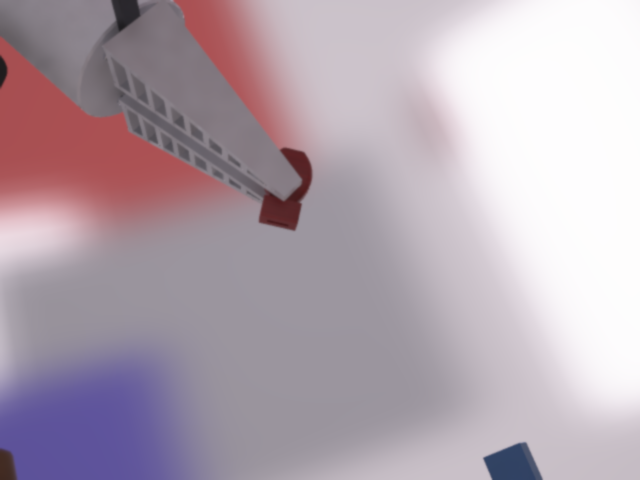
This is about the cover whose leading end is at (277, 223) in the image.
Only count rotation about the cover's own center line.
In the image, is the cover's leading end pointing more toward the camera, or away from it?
toward
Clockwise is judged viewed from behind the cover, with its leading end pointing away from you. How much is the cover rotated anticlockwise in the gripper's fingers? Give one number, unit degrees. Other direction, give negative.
3
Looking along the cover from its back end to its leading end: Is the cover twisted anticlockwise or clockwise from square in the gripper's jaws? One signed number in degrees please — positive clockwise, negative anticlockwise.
-3
